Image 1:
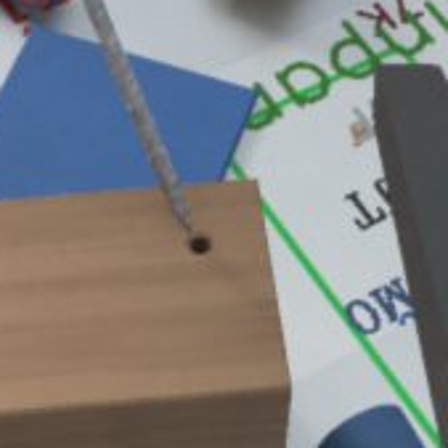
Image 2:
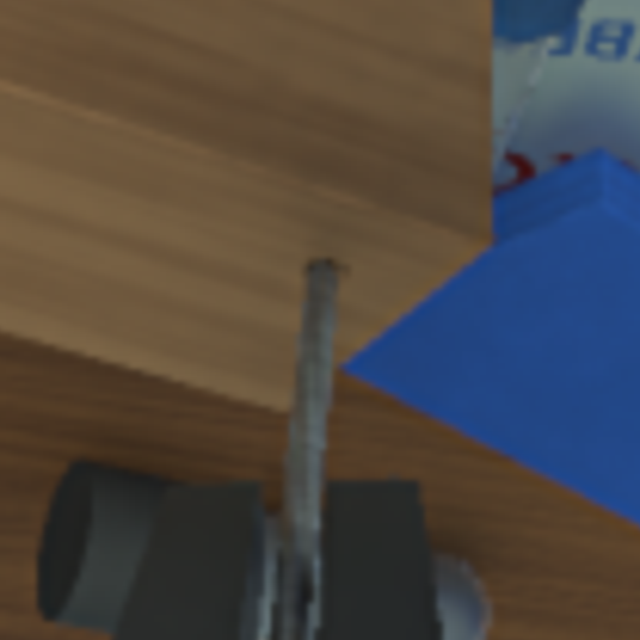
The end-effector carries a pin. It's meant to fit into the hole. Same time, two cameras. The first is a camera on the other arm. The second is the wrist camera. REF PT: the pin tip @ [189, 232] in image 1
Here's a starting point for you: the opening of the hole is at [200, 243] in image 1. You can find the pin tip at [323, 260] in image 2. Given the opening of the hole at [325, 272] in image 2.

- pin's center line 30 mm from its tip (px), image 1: [109, 39]
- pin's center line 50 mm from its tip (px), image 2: [292, 601]
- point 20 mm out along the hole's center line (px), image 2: [319, 504]
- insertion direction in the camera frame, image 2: [0.01, -0.90, 0.45]
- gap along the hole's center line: 0.3 mm
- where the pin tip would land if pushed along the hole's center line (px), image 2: [323, 258]
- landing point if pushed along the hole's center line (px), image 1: [189, 233]
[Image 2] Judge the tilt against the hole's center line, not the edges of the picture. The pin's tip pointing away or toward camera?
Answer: away
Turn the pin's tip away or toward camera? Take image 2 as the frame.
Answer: toward
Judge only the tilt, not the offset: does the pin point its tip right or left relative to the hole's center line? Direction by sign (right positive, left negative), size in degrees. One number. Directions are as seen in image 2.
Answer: 1
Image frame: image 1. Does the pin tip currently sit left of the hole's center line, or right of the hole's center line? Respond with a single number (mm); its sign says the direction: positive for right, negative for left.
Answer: -1.4
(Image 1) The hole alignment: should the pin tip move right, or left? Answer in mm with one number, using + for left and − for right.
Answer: -1.4
